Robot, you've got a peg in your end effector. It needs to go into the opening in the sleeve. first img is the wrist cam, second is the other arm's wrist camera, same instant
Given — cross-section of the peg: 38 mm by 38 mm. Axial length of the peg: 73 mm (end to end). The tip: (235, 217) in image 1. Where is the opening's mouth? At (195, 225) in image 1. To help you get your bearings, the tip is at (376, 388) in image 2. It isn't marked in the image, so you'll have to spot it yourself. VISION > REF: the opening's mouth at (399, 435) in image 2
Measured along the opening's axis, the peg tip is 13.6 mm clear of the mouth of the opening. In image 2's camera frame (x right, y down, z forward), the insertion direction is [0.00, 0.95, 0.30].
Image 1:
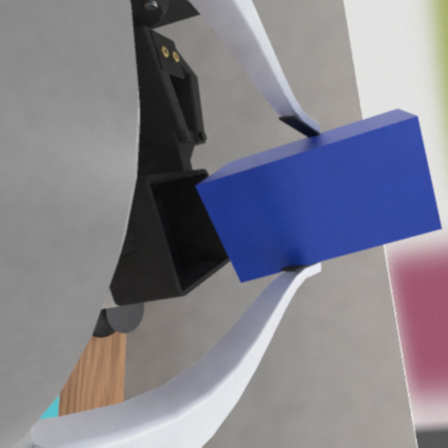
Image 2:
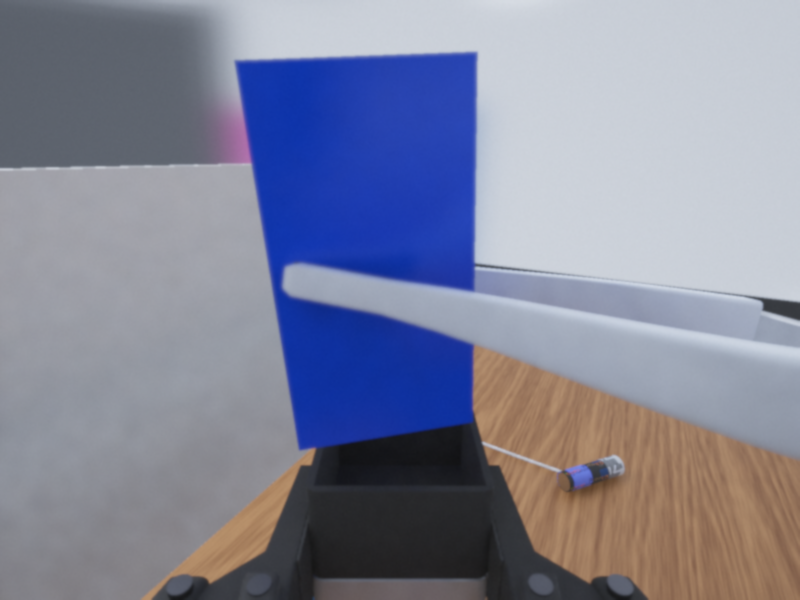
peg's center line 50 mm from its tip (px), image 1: (357, 181)
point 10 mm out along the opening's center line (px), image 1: (219, 221)
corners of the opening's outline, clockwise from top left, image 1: (148, 180), (206, 172), (228, 257), (182, 291)
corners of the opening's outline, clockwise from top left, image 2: (336, 398), (463, 398), (486, 485), (313, 485)
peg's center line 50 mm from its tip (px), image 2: (359, 187)
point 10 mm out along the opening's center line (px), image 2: (399, 401)
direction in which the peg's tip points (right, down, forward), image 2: [0.05, 0.92, 0.39]
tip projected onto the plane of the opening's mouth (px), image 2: (376, 434)
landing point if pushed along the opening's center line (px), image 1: (203, 223)
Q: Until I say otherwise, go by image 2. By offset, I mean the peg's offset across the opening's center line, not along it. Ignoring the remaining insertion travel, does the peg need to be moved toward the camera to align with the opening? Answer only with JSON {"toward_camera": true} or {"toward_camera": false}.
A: {"toward_camera": true}
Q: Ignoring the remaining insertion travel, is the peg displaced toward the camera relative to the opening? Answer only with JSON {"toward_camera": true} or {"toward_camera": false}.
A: {"toward_camera": false}
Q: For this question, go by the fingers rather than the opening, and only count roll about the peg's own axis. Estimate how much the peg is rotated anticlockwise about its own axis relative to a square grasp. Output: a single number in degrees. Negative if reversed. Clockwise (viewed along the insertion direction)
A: 21
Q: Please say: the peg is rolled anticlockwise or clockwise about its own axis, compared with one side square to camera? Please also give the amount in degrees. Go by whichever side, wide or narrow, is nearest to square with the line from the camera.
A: anticlockwise, 6°
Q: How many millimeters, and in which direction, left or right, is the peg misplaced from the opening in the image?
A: 6.0 mm, left
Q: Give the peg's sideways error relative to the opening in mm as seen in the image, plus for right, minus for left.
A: -6.0 mm
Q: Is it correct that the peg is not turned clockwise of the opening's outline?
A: Yes
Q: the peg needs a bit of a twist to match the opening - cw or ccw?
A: cw
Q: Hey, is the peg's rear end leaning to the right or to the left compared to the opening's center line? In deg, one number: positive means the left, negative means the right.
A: 3
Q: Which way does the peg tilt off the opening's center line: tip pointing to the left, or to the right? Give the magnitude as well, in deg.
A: right, 3°
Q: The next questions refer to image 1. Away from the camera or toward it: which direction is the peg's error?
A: Away from the camera.
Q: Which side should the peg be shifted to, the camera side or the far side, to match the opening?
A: The camera side, 6.1 mm.
